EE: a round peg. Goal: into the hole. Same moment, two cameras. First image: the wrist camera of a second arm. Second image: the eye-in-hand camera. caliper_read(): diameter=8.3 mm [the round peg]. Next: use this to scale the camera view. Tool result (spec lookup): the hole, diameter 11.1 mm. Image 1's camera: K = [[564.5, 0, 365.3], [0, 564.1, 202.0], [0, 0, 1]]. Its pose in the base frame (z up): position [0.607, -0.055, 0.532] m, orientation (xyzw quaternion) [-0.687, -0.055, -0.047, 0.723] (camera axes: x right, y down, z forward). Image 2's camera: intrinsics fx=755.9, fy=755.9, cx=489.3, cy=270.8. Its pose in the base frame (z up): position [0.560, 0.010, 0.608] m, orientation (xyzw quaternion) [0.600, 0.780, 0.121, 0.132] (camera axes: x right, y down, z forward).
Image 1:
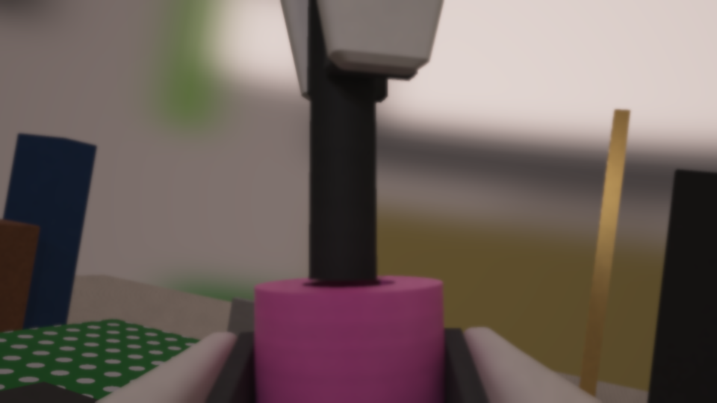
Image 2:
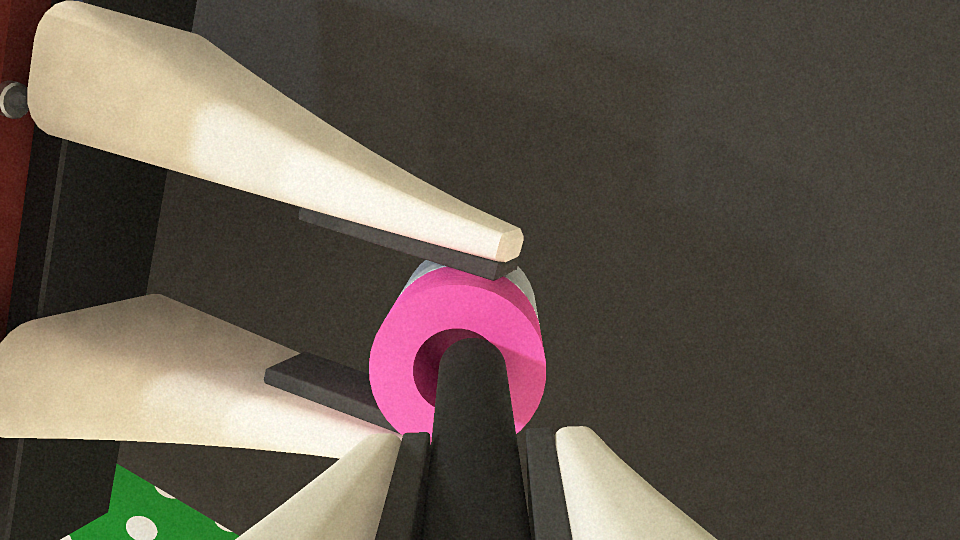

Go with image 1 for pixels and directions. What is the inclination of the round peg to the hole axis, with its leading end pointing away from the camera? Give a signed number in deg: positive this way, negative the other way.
-3
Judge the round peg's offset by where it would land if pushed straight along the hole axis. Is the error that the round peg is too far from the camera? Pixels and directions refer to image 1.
Yes
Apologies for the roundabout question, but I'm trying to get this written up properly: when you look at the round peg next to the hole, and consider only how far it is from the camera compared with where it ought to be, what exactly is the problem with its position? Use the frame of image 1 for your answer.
It's too far from the camera
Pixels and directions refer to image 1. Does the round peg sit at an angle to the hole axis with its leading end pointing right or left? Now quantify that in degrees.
left, 1°
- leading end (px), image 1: [342, 279]
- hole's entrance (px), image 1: [348, 283]
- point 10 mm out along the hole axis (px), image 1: [347, 198]
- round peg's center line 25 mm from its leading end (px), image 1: [343, 79]
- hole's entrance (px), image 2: [457, 371]
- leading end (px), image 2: [472, 369]
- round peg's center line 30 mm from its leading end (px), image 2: [475, 493]
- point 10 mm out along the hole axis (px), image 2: [451, 400]
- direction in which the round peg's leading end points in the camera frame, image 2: [-0.03, -0.22, 0.97]
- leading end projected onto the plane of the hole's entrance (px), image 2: [472, 369]
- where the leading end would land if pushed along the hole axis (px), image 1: [342, 281]
